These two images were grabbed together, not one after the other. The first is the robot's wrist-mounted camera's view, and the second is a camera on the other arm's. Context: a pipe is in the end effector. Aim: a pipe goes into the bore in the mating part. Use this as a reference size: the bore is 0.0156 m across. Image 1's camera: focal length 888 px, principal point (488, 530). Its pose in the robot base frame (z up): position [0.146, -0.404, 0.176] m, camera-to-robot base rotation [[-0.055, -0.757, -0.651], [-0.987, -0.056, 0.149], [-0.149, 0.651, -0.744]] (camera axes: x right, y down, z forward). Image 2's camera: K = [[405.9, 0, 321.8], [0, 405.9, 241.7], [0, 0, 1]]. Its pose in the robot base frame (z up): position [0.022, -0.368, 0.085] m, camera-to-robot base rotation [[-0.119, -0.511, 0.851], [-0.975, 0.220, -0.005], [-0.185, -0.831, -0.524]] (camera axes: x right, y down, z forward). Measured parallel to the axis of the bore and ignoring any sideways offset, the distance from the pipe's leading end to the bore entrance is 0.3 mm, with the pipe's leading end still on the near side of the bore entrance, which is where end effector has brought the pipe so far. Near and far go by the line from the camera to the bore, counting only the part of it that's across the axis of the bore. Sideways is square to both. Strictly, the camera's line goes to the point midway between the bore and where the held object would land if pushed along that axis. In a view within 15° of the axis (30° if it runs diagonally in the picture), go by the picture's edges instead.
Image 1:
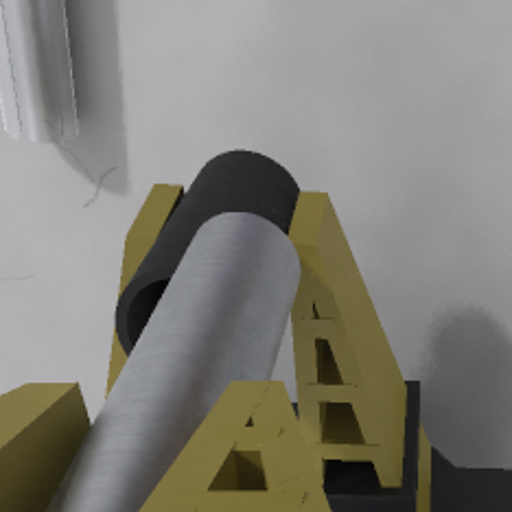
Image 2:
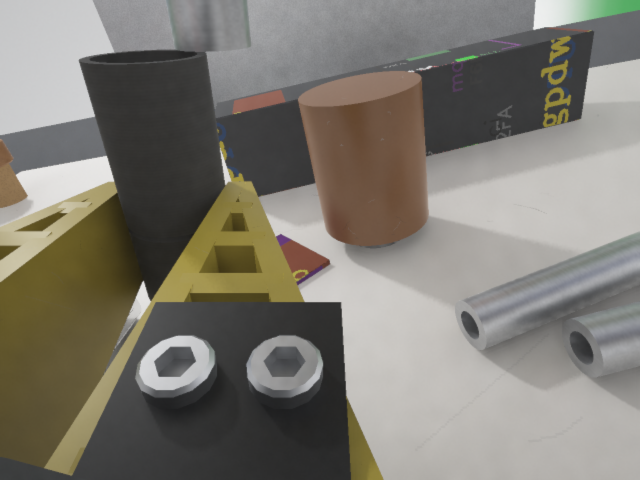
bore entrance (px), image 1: (189, 335)
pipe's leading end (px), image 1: (246, 264)
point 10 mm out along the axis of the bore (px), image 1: (170, 375)
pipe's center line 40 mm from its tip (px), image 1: (163, 466)
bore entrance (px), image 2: (145, 56)
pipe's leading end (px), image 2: (213, 46)
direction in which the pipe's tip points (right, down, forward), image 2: [0.01, 0.85, 0.53]
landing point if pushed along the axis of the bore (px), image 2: (214, 48)
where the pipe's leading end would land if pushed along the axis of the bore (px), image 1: (246, 264)

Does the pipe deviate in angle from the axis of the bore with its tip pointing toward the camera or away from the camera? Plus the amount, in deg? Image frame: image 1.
toward, 1 degree

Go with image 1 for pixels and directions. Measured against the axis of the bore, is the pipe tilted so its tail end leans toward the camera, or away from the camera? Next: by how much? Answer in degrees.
away, 1 degree

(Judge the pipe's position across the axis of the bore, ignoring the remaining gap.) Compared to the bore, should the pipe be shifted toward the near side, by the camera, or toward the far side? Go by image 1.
Toward the far side, 12.7 mm.

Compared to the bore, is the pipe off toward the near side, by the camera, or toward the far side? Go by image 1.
Toward the near side, 12.7 mm.

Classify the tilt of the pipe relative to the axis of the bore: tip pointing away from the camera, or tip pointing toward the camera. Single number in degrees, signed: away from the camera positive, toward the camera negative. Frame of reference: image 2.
1
